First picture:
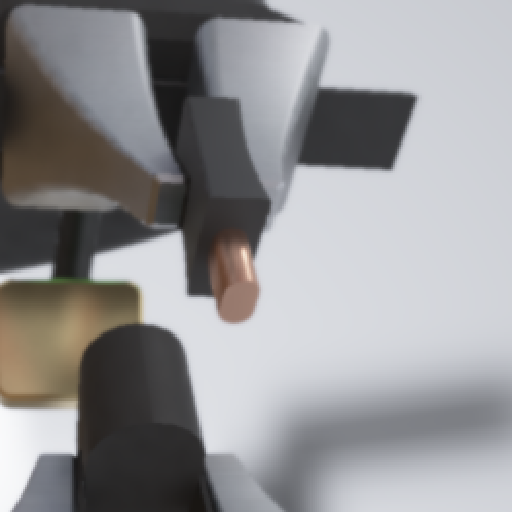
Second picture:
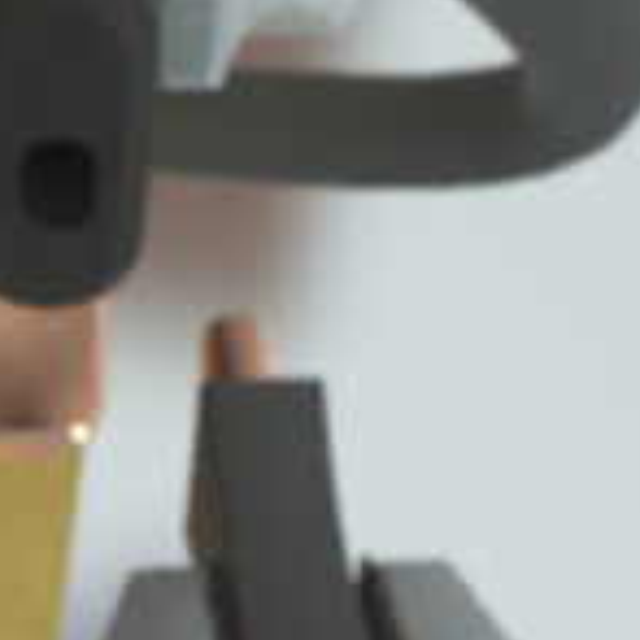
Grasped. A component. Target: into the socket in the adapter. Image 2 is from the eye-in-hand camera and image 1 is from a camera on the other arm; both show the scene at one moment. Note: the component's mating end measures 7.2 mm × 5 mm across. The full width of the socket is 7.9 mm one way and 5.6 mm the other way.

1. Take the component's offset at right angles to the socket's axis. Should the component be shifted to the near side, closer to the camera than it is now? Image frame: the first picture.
No

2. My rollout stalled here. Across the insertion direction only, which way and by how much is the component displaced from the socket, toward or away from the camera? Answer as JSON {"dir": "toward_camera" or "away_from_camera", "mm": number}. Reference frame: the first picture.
{"dir": "toward_camera", "mm": 8}

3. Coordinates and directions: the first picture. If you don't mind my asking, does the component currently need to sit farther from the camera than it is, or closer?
farther

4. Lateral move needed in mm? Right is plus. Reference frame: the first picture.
-16 mm

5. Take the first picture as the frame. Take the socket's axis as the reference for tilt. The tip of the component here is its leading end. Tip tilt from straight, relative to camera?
2° toward the camera.

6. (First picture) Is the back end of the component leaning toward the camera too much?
No

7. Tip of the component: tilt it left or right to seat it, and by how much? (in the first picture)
Right by 2°
